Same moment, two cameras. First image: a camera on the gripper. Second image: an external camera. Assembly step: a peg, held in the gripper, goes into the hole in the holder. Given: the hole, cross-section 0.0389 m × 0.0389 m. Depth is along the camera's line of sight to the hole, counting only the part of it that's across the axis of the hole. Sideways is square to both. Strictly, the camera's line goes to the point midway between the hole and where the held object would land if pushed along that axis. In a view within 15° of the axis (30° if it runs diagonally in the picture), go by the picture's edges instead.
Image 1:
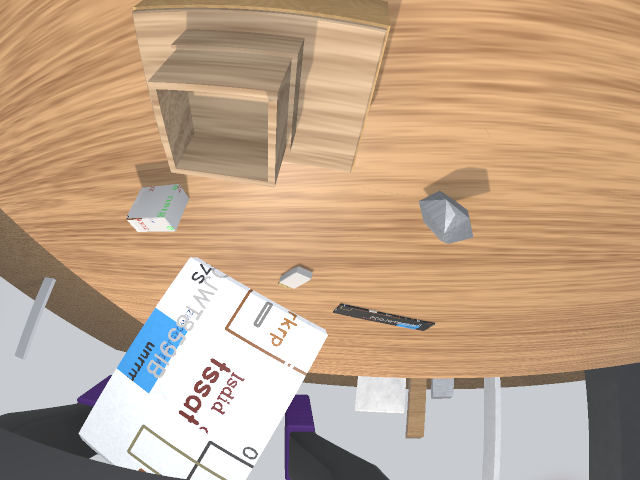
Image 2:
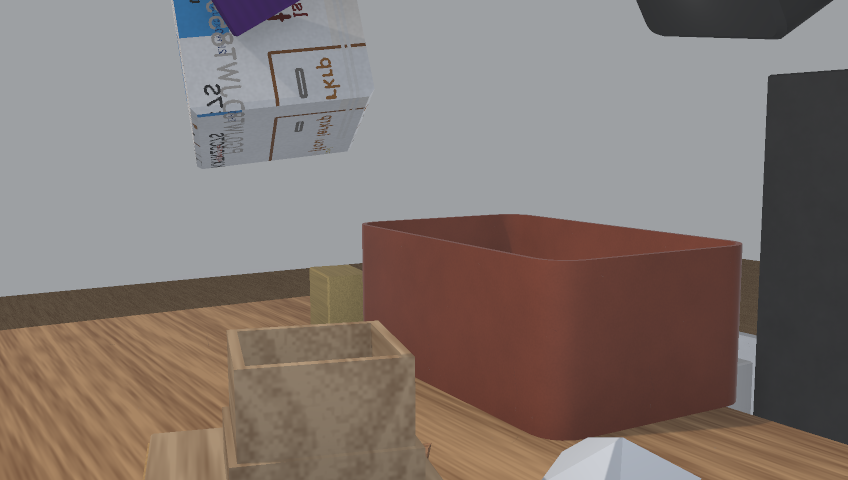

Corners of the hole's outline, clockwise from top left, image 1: (155, 89), (268, 98), (267, 181), (175, 168)
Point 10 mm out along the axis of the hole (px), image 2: (313, 305)
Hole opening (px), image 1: (214, 137)
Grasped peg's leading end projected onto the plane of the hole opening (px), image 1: (295, 169)
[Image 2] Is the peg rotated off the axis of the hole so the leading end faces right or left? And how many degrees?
Right, 8°
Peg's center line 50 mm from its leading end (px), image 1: (172, 462)
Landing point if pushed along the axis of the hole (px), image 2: (286, 374)
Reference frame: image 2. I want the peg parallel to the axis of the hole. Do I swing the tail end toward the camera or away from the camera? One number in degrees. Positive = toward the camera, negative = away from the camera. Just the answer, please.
19
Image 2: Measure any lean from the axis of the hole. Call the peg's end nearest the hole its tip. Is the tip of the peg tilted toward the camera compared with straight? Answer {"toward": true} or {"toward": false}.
{"toward": true}
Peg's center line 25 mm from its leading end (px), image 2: (262, 32)
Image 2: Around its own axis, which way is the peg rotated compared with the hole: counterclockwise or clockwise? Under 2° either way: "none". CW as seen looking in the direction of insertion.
none
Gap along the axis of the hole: 55.2 mm
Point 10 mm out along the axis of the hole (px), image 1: (205, 156)
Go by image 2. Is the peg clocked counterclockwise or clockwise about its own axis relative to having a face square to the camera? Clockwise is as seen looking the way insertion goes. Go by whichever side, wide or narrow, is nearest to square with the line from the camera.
Counterclockwise
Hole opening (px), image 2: (314, 342)
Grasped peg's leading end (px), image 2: (280, 135)
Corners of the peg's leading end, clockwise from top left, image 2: (197, 114), (369, 96), (347, 151), (202, 169)
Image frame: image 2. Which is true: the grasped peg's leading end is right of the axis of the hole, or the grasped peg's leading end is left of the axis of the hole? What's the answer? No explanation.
Left
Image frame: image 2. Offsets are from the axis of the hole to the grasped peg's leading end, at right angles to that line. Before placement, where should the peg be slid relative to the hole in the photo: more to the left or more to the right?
It should be slid more to the right.
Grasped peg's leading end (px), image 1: (262, 311)
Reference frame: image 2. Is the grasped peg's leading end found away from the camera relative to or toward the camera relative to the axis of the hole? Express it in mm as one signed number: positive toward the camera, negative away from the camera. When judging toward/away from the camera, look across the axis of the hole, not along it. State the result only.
30.7
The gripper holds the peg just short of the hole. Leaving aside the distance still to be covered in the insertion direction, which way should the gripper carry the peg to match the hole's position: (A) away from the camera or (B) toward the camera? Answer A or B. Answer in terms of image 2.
A
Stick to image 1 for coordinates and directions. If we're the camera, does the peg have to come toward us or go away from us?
toward us
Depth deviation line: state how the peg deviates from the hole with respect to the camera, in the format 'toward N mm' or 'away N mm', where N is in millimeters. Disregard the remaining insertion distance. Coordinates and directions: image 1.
away 2.0 mm
